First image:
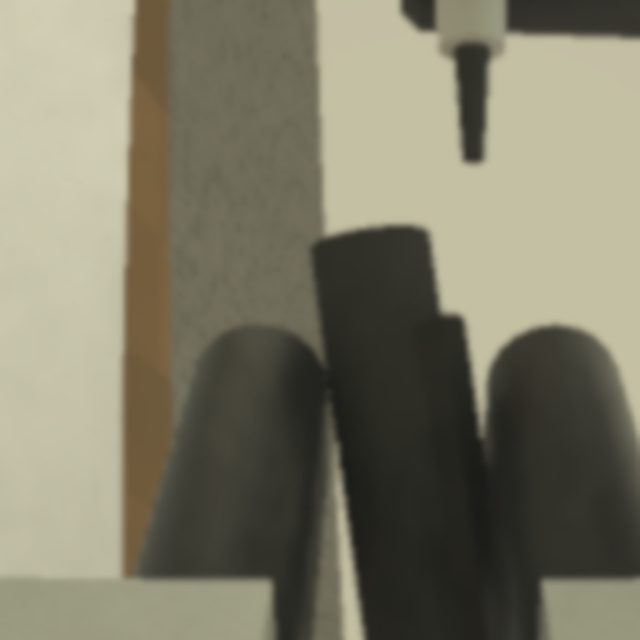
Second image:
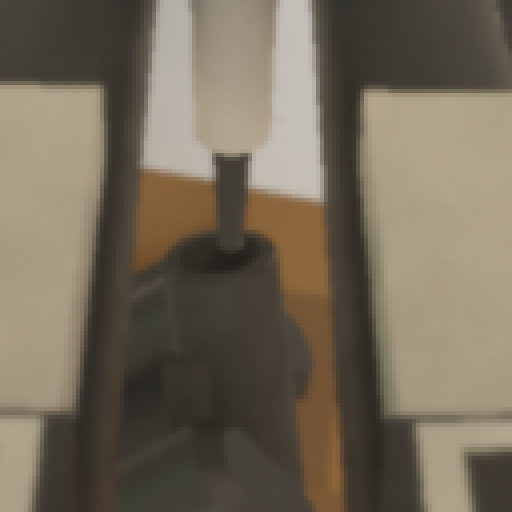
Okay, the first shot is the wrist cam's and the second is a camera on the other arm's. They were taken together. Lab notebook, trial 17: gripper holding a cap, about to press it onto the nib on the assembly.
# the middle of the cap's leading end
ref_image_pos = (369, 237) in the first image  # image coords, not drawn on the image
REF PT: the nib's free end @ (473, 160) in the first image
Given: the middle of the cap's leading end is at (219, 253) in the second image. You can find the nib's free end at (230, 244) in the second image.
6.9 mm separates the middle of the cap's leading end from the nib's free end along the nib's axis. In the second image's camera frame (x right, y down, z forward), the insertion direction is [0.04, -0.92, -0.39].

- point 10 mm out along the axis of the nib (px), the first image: (474, 279)
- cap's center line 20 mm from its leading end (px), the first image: (404, 492)
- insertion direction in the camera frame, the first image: [-0.01, -0.97, 0.23]
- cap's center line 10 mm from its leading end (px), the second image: (233, 357)
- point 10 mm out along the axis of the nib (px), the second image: (229, 347)
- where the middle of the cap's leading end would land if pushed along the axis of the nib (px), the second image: (219, 183)
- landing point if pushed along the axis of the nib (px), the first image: (370, 155)
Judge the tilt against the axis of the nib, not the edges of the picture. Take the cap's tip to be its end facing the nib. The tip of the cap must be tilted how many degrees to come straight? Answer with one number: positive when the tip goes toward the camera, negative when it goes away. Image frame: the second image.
+8°
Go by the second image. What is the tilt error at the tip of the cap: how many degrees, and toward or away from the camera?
8° away from the camera
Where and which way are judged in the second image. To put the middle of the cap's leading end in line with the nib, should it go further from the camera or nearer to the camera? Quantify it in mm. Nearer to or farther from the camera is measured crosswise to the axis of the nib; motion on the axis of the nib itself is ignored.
8.2 mm nearer
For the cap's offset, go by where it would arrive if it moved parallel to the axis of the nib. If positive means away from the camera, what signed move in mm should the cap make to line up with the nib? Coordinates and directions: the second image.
-8.2 mm
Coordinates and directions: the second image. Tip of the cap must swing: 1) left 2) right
2
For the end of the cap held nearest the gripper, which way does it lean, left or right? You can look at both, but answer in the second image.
right
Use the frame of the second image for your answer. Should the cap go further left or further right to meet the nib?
right
